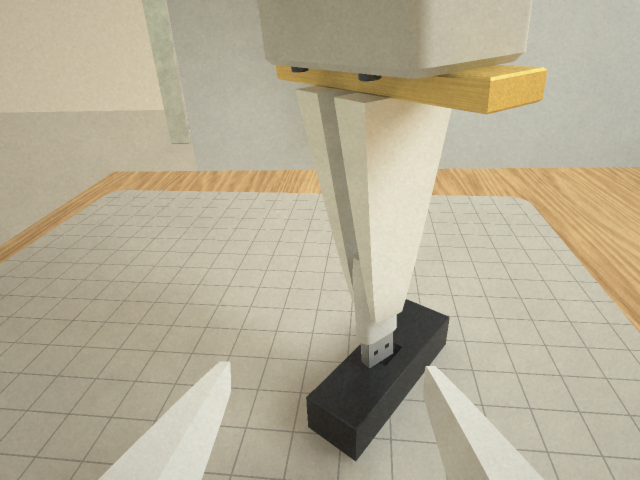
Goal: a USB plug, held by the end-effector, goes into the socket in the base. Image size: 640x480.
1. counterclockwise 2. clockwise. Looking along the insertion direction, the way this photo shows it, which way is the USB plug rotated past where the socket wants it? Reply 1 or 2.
2
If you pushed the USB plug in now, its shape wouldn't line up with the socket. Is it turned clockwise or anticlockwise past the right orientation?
It's turned clockwise past it.
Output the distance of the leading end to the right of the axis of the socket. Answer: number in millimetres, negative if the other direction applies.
-4.1
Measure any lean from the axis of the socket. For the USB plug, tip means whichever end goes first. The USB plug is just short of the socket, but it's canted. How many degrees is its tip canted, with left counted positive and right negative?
-3.3°
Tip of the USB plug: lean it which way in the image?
Left
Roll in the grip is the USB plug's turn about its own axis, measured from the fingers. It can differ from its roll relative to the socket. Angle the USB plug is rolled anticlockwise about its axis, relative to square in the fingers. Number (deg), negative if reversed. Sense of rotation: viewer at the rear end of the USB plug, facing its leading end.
6.8
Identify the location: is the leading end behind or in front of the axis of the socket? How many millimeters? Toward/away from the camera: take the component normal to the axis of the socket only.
in front, 3.1 mm
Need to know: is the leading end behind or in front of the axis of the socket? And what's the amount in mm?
in front, 3.1 mm
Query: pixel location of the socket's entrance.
(388, 353)
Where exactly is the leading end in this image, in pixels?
(377, 357)
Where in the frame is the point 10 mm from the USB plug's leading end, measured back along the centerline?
(376, 336)
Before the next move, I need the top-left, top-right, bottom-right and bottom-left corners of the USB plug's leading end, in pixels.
(361, 362), (385, 347), (393, 353), (369, 369)
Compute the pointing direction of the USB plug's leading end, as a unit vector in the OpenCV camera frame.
[0.08, 0.89, 0.45]
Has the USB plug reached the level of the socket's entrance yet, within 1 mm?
yes
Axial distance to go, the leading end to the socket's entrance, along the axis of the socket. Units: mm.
0.4 mm
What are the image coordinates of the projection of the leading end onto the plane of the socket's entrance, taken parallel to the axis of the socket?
(377, 358)
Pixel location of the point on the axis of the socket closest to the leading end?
(388, 352)
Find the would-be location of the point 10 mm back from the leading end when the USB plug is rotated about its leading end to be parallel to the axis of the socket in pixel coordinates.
(378, 337)
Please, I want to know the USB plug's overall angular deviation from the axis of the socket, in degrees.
3.3°
